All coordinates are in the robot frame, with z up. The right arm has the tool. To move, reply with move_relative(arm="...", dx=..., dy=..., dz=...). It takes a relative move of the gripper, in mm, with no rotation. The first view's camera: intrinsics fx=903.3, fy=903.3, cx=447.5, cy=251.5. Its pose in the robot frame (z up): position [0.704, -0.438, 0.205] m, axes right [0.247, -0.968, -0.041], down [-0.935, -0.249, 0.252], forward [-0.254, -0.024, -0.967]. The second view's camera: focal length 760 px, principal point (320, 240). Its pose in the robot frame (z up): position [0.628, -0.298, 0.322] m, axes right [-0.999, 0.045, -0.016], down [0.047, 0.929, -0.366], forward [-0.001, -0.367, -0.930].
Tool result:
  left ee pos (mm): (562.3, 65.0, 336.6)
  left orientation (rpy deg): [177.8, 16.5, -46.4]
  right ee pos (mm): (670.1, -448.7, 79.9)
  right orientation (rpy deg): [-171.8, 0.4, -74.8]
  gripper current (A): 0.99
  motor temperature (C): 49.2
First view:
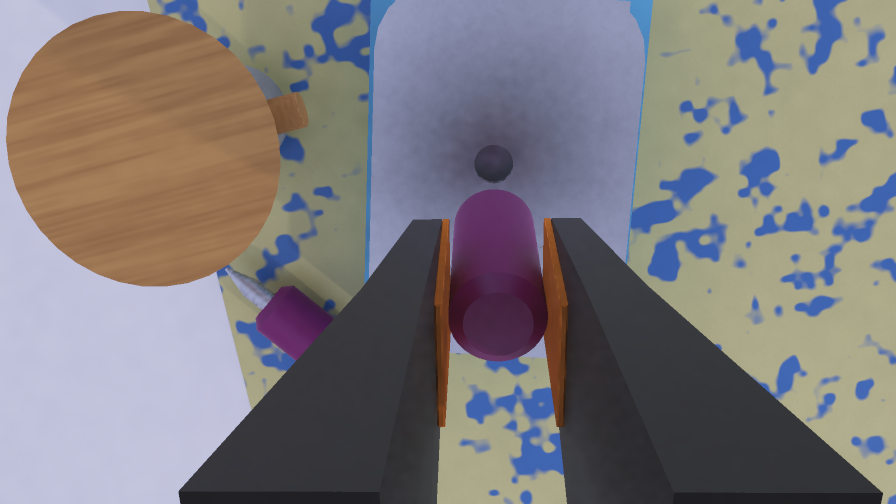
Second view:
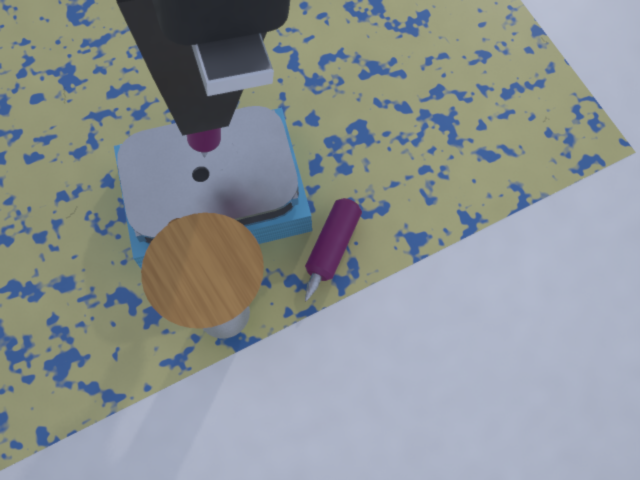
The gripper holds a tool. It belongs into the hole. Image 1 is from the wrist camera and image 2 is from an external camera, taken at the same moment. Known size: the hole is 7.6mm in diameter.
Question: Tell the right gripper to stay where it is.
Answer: move_relative(arm="right", dx=0.0, dy=0.0, dz=0.0)
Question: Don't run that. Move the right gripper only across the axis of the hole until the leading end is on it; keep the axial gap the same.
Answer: move_relative(arm="right", dx=3.9, dy=0.7, dz=0.0)
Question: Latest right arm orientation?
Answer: [-171.8, 0.4, -74.8]
